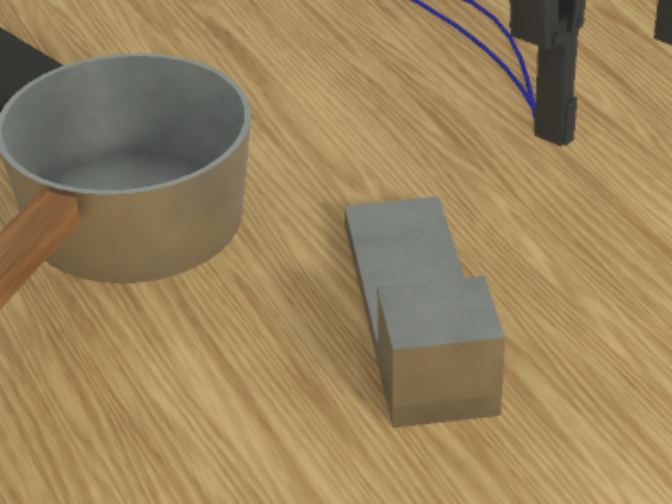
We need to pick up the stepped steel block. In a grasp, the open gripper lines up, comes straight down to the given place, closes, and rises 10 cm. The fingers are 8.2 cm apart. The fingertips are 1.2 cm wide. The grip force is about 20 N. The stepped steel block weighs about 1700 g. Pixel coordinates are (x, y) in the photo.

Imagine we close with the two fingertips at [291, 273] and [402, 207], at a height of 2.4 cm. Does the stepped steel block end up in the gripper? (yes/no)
no
